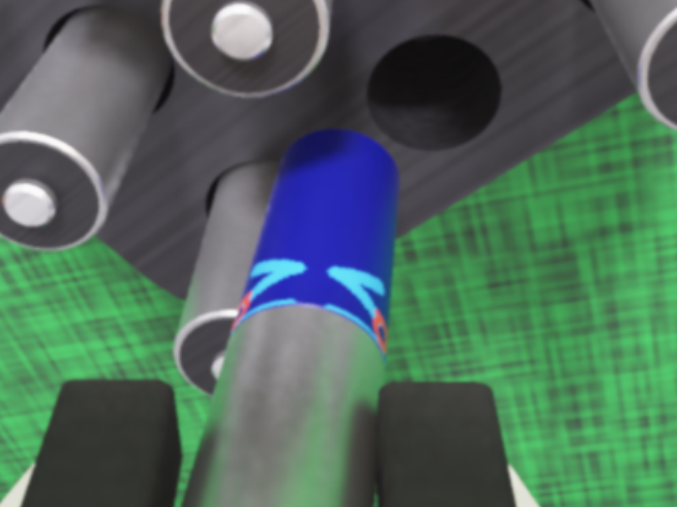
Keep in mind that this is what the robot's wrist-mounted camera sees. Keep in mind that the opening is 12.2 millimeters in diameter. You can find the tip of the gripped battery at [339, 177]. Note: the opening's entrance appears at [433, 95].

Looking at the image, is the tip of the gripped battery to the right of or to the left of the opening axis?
Left
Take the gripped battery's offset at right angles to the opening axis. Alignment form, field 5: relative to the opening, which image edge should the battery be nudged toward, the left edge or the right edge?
Right edge
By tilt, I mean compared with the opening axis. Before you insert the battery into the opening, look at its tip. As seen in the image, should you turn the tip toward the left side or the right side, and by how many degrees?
The left side, 4 degrees
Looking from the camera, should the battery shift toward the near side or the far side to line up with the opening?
Near side
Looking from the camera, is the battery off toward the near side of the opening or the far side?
Far side
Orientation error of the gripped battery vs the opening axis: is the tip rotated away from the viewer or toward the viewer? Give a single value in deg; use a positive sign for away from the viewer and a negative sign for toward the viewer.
0
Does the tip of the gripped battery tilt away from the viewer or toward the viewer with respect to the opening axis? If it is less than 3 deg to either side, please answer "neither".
neither
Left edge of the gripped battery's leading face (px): [281, 176]
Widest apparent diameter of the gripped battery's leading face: 117 px
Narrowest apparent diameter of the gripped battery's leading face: 94 px
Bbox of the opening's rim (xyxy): [366, 34, 501, 151]
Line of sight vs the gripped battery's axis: 36 deg
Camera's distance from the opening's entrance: 7.8 cm
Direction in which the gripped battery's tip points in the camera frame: [0.13, -0.54, 0.83]
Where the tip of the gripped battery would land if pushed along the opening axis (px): [342, 129]
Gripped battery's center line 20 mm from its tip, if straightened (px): [326, 351]
